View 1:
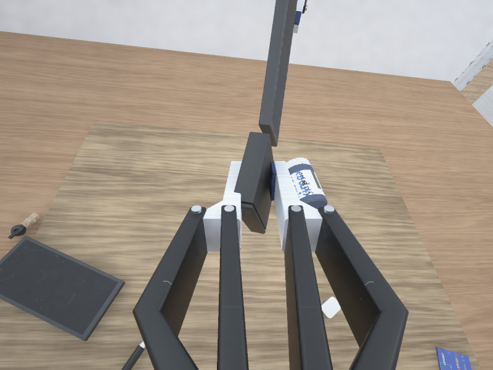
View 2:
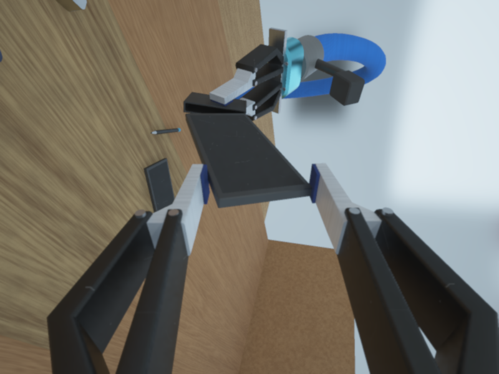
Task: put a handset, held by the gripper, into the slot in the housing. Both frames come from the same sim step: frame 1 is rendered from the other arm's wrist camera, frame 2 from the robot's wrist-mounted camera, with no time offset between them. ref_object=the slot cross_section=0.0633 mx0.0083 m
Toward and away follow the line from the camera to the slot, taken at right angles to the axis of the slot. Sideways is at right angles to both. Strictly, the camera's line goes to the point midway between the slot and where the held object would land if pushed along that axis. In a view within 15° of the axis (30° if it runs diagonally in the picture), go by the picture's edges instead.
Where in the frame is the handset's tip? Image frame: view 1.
(269, 138)
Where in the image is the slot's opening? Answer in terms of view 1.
(265, 159)
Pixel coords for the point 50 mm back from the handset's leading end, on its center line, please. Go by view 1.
(279, 68)
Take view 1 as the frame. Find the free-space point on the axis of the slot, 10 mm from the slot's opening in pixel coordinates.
(268, 147)
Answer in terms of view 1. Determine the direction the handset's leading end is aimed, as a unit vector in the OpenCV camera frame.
[-0.14, 0.99, -0.01]
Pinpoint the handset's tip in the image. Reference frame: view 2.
(216, 116)
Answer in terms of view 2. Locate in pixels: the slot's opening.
(214, 111)
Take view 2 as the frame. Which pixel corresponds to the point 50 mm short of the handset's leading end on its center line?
(229, 137)
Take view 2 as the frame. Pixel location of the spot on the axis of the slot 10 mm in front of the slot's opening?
(213, 114)
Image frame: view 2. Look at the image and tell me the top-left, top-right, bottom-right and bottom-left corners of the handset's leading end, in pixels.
(185, 113), (244, 113), (244, 119), (186, 119)
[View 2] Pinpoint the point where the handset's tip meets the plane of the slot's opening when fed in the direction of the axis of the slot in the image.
(218, 112)
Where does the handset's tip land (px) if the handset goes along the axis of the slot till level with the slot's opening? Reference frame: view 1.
(264, 157)
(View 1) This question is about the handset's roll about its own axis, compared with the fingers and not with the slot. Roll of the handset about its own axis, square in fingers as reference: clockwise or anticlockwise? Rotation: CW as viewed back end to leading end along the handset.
Clockwise
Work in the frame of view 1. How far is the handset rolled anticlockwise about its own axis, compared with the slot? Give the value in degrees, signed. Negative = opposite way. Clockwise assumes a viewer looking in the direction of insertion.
3
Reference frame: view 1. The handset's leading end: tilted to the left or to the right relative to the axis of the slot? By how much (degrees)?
Right, 5°
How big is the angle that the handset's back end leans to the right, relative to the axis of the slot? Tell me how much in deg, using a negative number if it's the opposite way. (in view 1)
-5
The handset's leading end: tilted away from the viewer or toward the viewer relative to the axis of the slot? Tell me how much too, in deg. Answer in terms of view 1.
Away, 19°
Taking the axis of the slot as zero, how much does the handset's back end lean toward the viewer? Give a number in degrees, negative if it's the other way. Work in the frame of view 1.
19
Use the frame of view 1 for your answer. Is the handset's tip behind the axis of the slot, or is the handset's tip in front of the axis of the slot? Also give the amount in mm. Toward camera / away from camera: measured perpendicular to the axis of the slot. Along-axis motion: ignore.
In front, 3.4 mm
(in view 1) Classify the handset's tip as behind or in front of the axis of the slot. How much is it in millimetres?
In front, 3.4 mm
